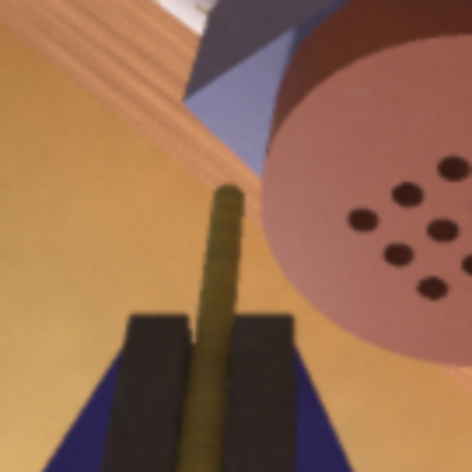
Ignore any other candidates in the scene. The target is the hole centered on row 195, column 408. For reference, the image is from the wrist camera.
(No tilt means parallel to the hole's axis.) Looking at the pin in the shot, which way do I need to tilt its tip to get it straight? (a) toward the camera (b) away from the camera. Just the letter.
a
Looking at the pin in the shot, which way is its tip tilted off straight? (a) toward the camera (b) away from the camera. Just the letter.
b
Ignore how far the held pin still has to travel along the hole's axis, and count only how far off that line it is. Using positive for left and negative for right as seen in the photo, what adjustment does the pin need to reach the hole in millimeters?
-29.7 mm
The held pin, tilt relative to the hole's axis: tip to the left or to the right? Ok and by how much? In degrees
4° left
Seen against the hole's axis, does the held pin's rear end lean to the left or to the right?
Right
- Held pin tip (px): (228, 198)
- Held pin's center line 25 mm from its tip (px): (218, 295)
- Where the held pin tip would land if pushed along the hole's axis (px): (234, 170)
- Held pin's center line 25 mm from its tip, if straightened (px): (203, 321)
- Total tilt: 12°
